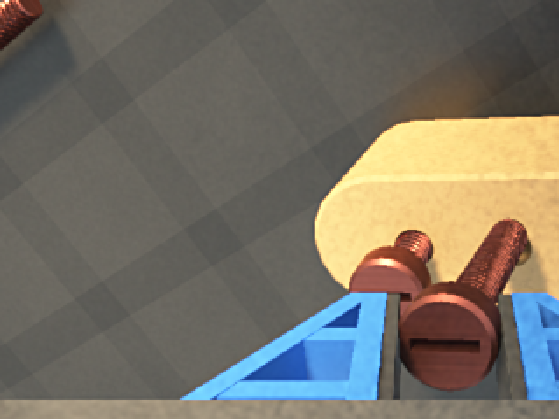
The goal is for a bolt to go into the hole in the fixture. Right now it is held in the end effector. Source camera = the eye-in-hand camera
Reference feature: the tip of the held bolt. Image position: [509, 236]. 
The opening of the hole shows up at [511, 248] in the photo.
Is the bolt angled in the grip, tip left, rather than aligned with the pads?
no

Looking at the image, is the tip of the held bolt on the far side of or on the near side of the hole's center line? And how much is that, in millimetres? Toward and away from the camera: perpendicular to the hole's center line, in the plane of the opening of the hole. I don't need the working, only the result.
3 mm to the near side

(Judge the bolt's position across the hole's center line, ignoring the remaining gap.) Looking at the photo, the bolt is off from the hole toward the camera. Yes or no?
Yes

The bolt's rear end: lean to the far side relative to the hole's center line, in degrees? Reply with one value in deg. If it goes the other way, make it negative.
-7.8

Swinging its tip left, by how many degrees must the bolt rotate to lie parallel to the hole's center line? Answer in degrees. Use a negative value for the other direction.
2.8

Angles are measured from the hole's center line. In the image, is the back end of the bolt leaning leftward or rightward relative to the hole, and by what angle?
Leftward, 2.8°
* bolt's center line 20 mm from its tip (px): [485, 277]
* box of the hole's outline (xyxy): [490, 229, 531, 267]
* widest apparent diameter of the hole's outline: 42 px
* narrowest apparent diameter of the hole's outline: 37 px
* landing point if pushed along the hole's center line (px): [511, 230]
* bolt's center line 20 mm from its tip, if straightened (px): [485, 297]
